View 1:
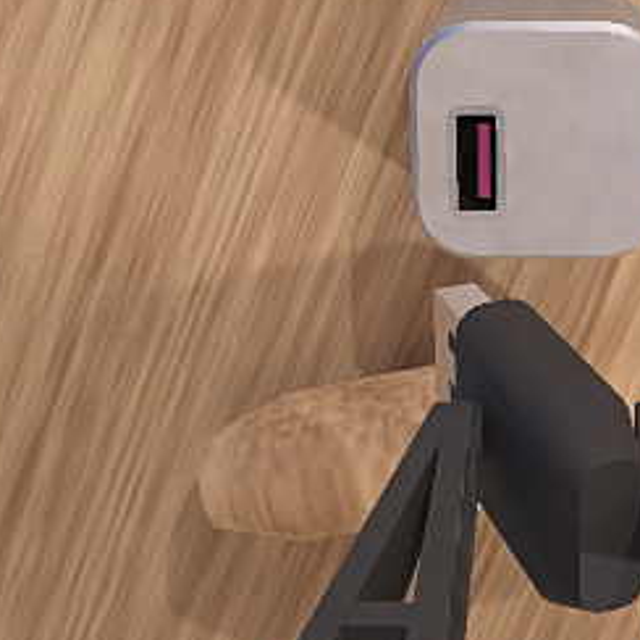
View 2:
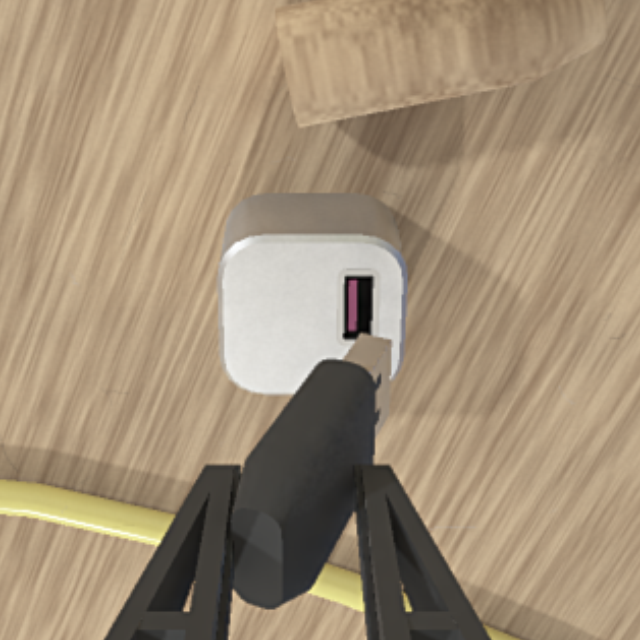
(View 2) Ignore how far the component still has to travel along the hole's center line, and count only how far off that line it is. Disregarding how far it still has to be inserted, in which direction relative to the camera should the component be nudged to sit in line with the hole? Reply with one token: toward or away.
away
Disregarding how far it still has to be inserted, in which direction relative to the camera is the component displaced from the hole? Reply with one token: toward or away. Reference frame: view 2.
toward
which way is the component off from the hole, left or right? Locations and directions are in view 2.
right
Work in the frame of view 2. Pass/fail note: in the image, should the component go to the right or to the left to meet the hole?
To the left
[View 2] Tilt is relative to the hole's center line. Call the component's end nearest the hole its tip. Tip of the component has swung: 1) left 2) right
2
